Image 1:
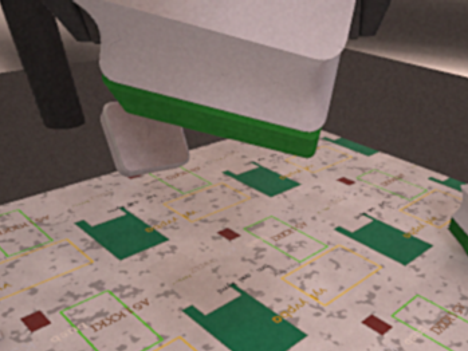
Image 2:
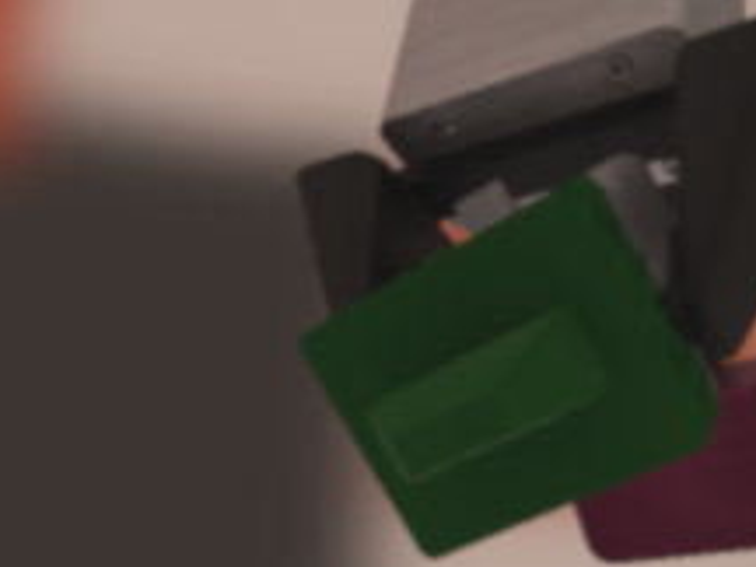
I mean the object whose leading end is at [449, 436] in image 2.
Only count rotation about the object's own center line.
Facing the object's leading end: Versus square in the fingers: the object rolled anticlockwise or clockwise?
Anticlockwise
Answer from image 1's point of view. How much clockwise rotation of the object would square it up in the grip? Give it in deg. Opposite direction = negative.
-13
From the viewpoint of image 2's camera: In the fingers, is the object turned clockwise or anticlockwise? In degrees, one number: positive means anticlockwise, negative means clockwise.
13
